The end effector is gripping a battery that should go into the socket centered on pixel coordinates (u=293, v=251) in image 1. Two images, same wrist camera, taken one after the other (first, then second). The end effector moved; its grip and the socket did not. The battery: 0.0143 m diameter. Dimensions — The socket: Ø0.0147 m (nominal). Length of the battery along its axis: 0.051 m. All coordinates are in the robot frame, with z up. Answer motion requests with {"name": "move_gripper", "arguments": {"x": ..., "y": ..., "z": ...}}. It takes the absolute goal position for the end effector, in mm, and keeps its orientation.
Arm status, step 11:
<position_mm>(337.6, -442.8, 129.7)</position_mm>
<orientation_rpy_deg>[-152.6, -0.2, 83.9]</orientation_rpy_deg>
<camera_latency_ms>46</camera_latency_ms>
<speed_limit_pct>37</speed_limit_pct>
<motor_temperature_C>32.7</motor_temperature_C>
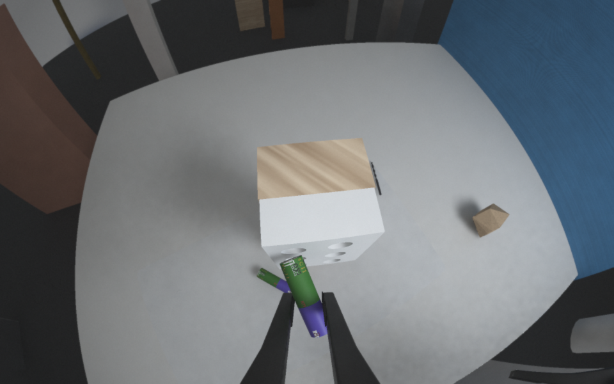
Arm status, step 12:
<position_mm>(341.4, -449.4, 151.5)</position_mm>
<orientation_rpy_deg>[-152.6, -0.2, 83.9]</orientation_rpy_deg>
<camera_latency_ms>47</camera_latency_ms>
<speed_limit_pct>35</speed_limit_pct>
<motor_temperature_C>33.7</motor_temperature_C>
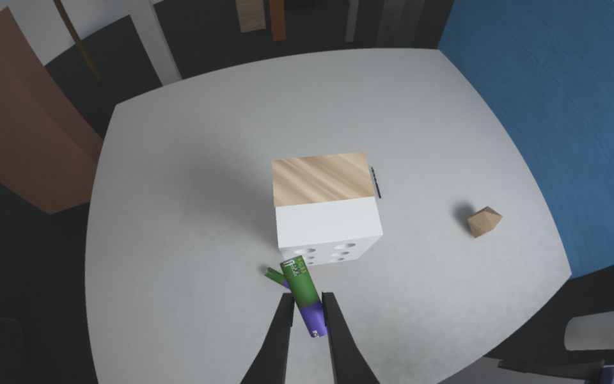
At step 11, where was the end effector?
(337.6, -442.8, 129.7)

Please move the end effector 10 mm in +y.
{"name": "move_gripper", "arguments": {"x": 341.4, "y": -439.4, "z": 151.5}}
